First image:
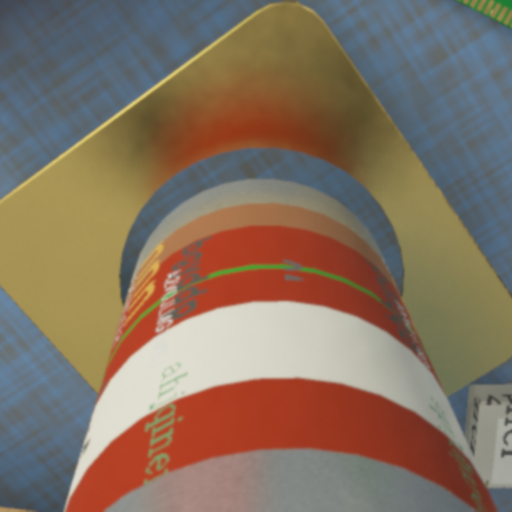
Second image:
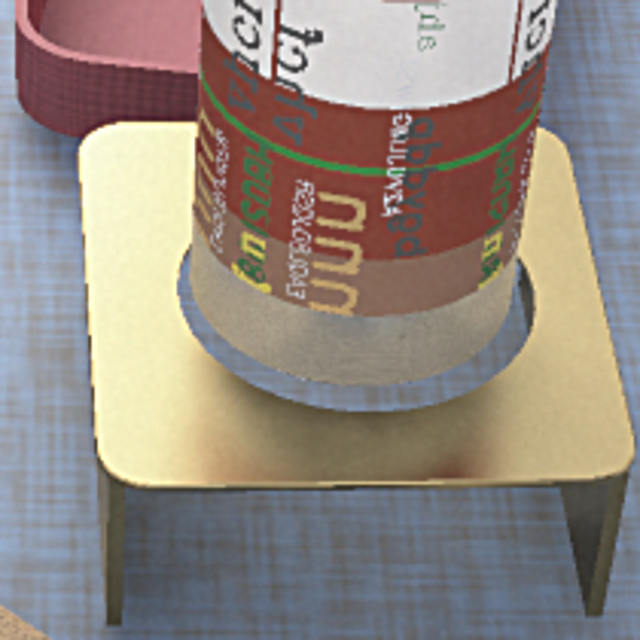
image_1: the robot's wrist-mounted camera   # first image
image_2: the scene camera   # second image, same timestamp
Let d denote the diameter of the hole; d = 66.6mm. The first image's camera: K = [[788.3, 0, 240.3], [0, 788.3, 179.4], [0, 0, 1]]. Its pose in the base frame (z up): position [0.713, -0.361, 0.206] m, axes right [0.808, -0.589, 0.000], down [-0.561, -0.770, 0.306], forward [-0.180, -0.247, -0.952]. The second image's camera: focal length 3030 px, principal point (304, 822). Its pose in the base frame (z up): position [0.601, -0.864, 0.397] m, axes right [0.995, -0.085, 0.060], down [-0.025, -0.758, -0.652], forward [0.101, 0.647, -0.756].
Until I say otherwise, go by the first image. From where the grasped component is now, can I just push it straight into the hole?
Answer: Yes. It's lined up and straight, so push it straight in.
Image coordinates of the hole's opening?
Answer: (261, 284)
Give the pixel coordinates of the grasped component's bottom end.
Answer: (260, 297)
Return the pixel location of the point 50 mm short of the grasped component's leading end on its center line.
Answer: (269, 428)
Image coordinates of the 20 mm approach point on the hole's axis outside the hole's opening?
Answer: (264, 325)
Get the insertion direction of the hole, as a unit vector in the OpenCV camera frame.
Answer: [0.00, -0.31, 0.95]
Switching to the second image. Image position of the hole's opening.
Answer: (356, 291)
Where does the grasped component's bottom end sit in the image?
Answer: (349, 286)
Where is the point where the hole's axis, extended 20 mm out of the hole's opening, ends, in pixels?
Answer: (364, 204)
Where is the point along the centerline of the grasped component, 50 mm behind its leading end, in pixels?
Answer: (372, 58)
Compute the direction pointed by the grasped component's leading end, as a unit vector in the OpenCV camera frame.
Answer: [-0.07, 0.65, 0.76]
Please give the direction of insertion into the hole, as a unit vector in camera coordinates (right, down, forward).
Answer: [-0.06, 0.65, 0.76]
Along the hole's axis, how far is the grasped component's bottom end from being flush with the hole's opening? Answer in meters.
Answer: 0.0024 m
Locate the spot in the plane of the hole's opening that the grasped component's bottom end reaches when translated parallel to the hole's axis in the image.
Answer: (349, 296)
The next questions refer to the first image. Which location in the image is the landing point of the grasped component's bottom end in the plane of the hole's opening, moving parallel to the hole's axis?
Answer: (260, 293)
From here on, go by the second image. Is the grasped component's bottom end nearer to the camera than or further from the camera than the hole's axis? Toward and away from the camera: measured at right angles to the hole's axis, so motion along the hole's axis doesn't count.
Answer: nearer
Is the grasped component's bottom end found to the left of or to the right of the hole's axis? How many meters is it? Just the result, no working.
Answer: left, 0.0013 m
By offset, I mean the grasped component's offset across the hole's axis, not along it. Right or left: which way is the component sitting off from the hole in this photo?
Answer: left
